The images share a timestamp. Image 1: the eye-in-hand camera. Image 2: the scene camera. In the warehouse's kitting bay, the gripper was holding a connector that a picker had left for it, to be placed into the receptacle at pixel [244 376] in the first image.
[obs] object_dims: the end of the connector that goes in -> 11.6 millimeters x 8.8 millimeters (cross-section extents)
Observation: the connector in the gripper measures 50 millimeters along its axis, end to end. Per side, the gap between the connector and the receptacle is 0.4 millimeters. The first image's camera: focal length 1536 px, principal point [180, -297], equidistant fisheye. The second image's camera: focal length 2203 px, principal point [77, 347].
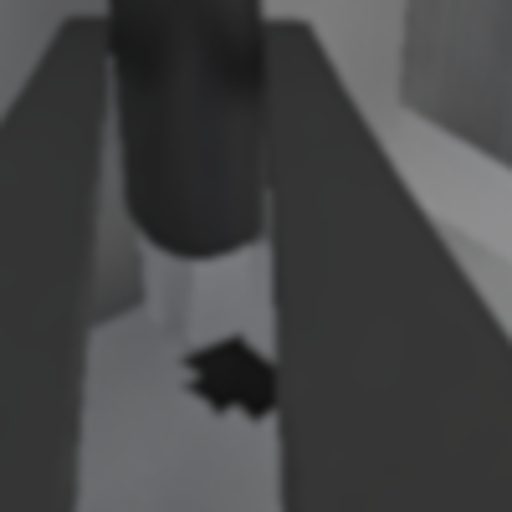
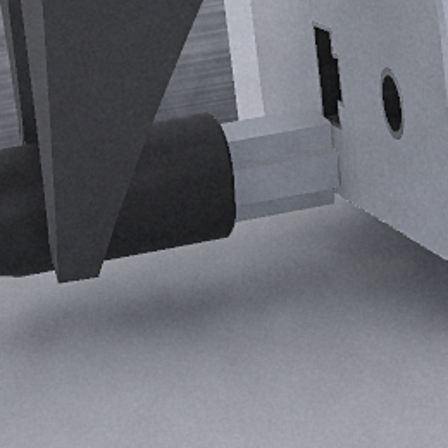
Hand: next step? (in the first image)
Roll the connector 11.4° anticlockwise, as seen from its rear end. Shift the connector 5.1 mm to the right and 10.4 mm nearer to the camera. Then guide it straight in.
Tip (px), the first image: [199, 309]
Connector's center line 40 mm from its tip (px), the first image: [185, 24]
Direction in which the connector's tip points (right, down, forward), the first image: [0.04, 0.93, 0.37]
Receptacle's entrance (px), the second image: [327, 74]
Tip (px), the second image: [325, 155]
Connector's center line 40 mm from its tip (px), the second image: [39, 208]
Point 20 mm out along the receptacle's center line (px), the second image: [180, 100]
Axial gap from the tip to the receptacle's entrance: 0.6 mm
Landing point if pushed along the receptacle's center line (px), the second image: [330, 154]
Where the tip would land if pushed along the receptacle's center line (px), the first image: [199, 313]
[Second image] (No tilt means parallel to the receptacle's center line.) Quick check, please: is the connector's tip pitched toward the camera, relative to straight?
No
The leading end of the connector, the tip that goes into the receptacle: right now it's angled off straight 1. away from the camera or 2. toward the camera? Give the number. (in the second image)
1
